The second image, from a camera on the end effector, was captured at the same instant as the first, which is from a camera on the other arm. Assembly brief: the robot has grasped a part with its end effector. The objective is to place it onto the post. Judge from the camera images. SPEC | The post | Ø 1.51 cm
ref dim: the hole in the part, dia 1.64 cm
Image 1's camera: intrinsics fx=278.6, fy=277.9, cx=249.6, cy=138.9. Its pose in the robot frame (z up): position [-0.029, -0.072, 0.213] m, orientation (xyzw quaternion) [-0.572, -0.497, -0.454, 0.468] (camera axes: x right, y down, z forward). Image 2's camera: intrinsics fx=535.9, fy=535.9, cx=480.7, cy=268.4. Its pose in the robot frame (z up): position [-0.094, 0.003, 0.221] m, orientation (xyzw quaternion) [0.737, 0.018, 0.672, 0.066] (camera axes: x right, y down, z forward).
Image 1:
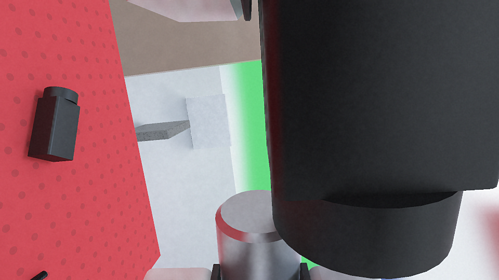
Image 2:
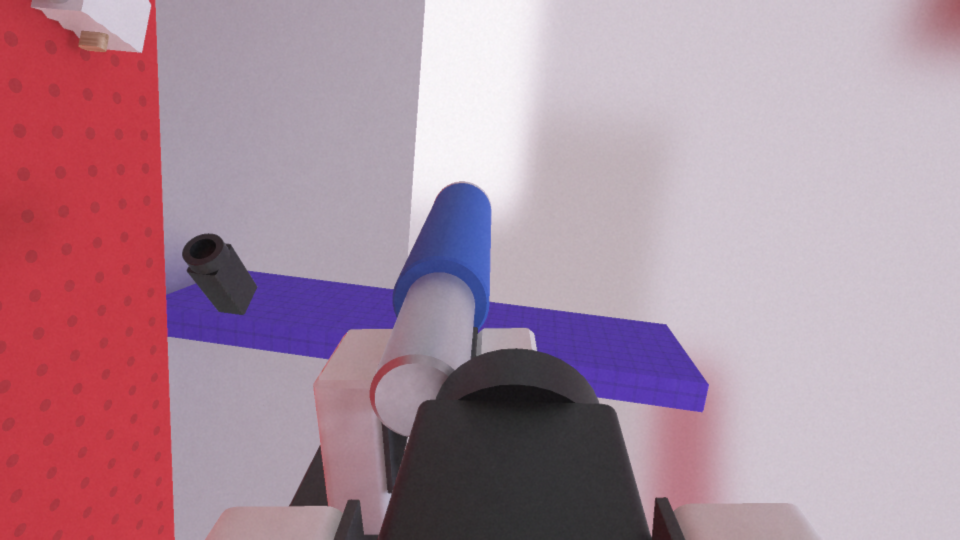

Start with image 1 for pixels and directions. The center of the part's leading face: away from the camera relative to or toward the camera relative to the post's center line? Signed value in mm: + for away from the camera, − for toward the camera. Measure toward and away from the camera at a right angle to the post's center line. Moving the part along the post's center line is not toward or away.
-0.4
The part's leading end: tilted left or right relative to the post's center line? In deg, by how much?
3 degrees right
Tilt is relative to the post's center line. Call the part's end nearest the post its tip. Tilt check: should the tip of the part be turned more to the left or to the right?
left
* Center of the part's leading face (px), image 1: (353, 215)
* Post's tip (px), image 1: (258, 208)
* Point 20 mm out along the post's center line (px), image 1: (256, 93)
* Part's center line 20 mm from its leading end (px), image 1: (360, 90)
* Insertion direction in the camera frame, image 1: [0.03, 0.94, 0.33]
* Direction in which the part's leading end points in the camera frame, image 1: [0.08, 0.94, 0.34]
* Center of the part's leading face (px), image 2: (516, 422)
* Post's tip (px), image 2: (417, 401)
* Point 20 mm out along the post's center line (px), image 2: (394, 498)
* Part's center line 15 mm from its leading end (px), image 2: (515, 494)
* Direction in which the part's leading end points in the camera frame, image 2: [0.07, -0.34, 0.94]
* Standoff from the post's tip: 0.7 mm
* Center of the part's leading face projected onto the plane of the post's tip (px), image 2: (516, 419)
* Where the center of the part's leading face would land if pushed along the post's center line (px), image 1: (353, 218)
